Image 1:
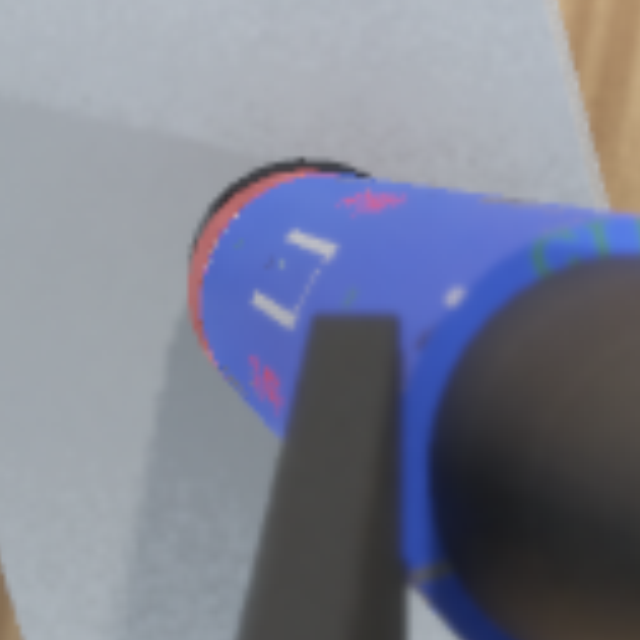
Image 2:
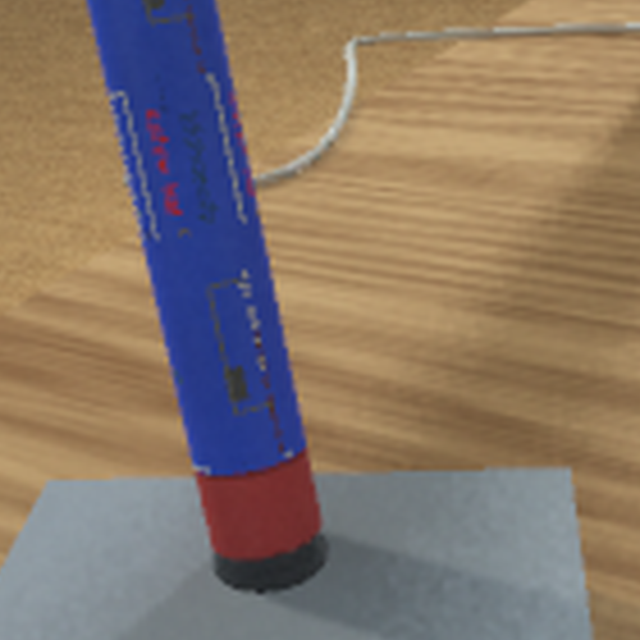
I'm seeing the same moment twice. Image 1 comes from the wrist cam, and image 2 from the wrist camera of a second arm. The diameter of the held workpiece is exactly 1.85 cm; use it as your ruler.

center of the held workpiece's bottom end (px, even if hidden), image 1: (305, 288)
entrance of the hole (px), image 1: (309, 278)
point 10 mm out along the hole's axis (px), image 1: (296, 309)
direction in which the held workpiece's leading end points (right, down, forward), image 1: [-0.21, 0.02, 0.98]
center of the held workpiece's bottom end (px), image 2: (268, 538)
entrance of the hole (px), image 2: (270, 555)
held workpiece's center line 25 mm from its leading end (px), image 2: (236, 393)
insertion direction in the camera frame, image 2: [0.08, 0.87, 0.48]
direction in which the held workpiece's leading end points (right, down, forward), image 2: [0.18, 0.96, 0.23]
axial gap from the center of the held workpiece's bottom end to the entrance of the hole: 3.3 mm
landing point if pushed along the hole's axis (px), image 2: (270, 554)
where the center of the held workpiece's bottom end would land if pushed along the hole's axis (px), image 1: (309, 278)
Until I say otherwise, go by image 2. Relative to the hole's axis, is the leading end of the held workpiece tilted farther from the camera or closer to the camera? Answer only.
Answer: closer
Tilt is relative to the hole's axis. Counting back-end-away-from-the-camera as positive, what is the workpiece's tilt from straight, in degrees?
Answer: 15.6 degrees
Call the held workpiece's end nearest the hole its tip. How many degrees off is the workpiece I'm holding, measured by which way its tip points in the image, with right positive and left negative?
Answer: 3.6°
